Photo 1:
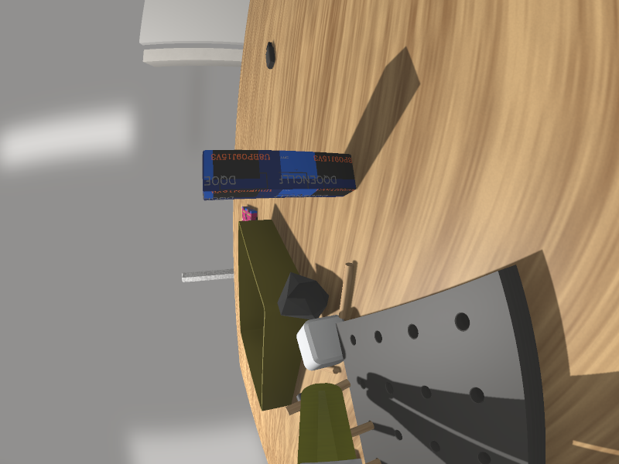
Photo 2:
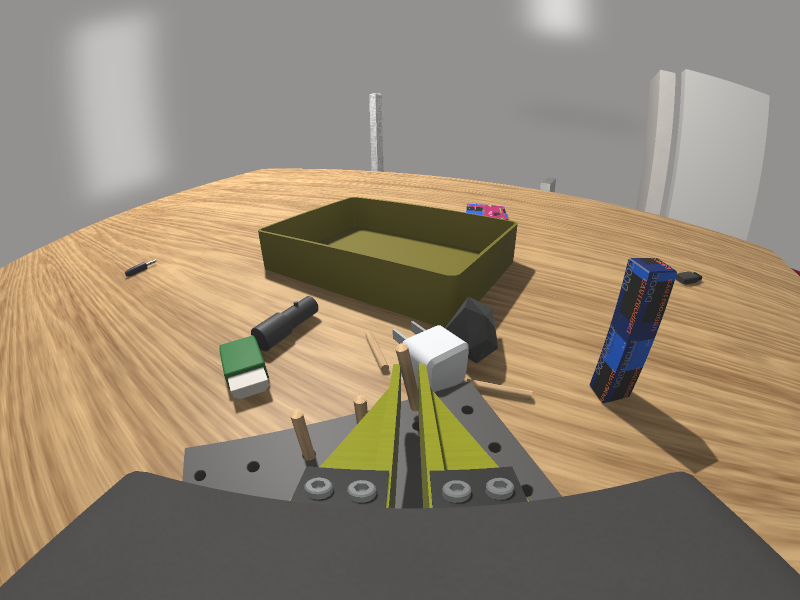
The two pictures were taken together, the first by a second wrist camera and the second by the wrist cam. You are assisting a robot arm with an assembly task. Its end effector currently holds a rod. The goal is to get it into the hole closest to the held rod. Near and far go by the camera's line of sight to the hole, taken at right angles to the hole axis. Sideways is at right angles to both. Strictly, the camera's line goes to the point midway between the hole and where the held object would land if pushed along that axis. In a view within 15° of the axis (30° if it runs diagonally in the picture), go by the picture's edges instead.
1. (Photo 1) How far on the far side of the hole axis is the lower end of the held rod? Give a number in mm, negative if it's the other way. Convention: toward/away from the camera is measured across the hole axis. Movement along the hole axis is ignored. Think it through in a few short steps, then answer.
Photo 1: tip at [348, 382], hole at [362, 384]
Photo 2: tip at [416, 407], hole at [418, 425]
Let g be the gap along the axis, d the offset away from photo 1's camera, and s the offset downward in photo 1
s ≈ -3.1 mm
In photo 1 it looks 7.0 mm out along the axis: 0.9 g + 0.44 d + 0.01 s = 7.0
In photo 2 it looks -1.5 mm across the axis (right is positive): -0.61 d - 0.79 s = -1.5
Solving: g = 4.6 mm, d = 6.5 mm
Final answer: 6.5

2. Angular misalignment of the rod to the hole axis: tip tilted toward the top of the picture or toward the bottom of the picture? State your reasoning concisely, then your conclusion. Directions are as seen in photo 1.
Tip at [348, 382]
30 mm back along its center line: [296, 407]
If it were straight, that would be at [293, 397]
The difference has a component of 10.0 px toward the bottom of the picture
At about 1.93 px/mm, that's 10.0 / 1.93 = 5.2 mm
Its back end leans asin(5.2 / 30) = 10° that way, so its tip points toward the top of the picture
Final answer: Up
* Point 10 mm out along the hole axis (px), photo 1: [345, 389]
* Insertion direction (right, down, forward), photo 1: [0.93, -0.06, 0.36]
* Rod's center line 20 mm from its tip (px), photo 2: [408, 375]
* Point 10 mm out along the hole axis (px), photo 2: [419, 410]
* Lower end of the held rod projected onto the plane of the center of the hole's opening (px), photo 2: [415, 414]
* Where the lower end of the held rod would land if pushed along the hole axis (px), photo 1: [355, 380]
